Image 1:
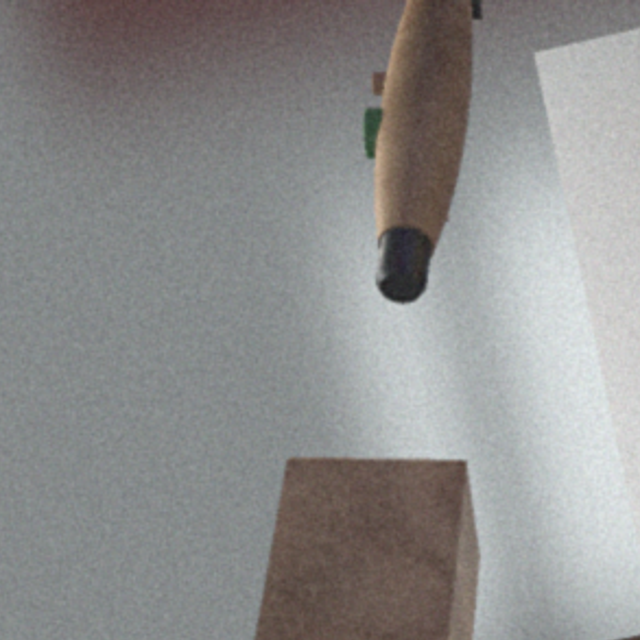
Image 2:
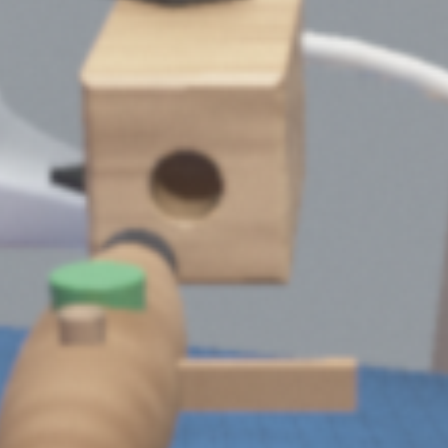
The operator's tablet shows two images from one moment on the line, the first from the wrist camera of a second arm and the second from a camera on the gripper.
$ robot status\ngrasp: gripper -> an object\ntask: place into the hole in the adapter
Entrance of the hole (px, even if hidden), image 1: (391, 503)
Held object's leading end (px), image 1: (400, 289)
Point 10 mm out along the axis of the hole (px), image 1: (402, 416)
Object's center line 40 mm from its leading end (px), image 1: (437, 27)
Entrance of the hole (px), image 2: (186, 187)
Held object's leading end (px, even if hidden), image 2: (138, 262)
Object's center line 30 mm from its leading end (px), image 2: (87, 418)
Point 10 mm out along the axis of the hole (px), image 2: (175, 224)
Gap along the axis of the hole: 25 mm
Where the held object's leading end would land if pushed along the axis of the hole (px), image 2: (170, 164)
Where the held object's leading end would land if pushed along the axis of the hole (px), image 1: (371, 495)
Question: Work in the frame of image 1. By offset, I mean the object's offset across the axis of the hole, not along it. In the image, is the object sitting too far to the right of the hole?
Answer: No
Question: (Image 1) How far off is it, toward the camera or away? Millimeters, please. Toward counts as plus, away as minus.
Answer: +1 mm
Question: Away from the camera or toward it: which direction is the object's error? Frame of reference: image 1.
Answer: Toward the camera.
